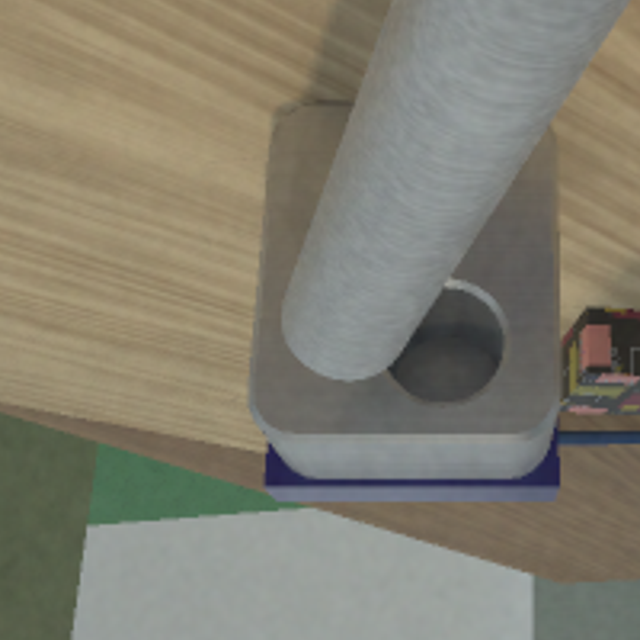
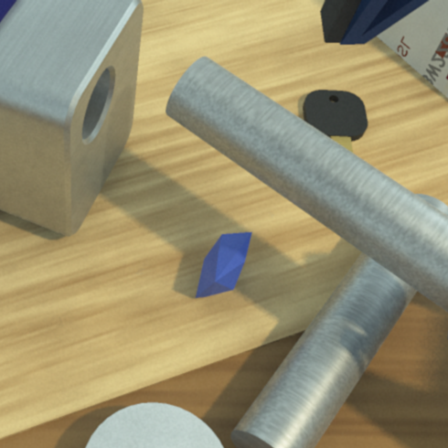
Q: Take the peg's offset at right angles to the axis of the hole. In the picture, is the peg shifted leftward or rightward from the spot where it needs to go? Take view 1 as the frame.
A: It's shifted leftward.
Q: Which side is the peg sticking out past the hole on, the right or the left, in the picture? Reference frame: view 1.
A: left
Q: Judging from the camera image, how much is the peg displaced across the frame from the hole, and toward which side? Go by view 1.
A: 16 mm toward the left
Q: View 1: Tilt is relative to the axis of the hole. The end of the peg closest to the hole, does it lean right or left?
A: It leans left.
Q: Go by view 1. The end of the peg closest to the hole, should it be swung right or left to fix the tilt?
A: It should be swung right.
